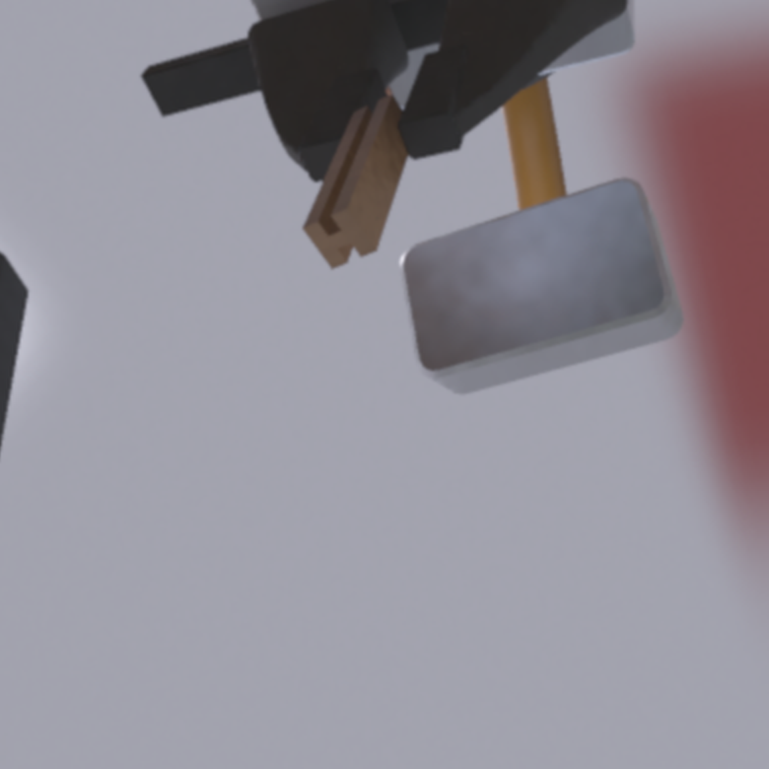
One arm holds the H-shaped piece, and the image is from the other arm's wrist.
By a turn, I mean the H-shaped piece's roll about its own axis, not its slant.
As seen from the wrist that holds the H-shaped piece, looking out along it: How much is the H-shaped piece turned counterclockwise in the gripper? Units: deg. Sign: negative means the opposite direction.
-11
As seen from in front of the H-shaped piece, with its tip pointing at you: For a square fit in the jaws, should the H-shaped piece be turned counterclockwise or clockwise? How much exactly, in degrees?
11 degrees clockwise
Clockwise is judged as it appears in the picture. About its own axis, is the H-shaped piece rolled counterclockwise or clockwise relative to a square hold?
counterclockwise
